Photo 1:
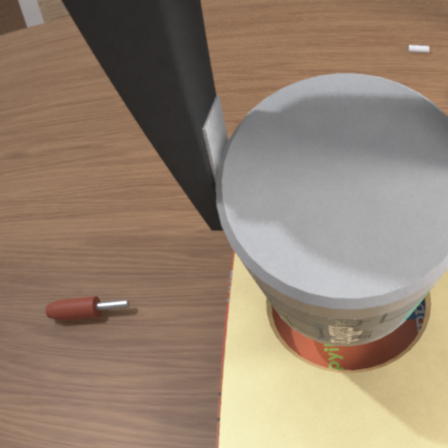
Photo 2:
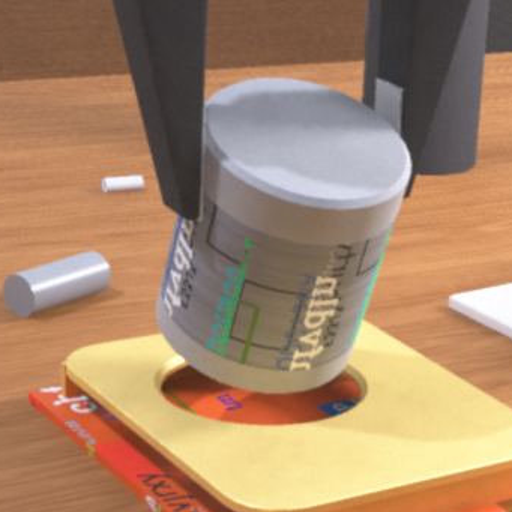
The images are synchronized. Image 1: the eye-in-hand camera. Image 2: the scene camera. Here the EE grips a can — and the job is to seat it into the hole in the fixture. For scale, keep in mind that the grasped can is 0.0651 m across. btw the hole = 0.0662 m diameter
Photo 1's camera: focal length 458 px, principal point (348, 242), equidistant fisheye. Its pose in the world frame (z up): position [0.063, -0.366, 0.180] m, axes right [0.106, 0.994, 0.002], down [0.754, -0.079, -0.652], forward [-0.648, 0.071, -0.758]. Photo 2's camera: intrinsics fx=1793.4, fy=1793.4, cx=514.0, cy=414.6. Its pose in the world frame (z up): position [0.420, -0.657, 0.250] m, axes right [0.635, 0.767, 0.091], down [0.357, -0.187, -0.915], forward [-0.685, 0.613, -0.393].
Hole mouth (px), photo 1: (348, 297)
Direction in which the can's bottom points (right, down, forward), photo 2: [-0.30, 0.72, 0.63]
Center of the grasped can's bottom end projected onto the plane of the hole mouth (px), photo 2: (252, 379)
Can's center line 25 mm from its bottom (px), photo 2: (270, 270)
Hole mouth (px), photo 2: (262, 382)
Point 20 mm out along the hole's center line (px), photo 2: (264, 325)
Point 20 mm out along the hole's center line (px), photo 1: (348, 268)
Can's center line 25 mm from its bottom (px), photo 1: (345, 244)
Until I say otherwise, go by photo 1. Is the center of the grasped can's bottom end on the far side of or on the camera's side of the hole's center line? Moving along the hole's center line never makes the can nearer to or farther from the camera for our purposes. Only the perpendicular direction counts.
Far side
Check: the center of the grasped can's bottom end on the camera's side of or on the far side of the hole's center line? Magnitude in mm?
3.7 mm to the far side
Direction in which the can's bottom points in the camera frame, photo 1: [-0.02, 0.33, 0.94]
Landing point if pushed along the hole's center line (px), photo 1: (344, 290)
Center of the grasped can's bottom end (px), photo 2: (254, 329)
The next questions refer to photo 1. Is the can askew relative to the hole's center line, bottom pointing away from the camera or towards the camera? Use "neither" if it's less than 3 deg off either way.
Away
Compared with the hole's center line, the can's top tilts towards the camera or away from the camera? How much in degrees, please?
21.4 deg towards
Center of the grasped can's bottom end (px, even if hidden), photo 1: (344, 264)
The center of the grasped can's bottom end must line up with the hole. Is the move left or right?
Right
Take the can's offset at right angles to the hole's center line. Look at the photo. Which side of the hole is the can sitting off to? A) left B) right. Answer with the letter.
A
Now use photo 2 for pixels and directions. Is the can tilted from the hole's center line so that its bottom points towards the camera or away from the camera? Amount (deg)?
18.8 deg away
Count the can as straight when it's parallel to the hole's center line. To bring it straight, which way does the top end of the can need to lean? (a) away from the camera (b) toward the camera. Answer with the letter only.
a
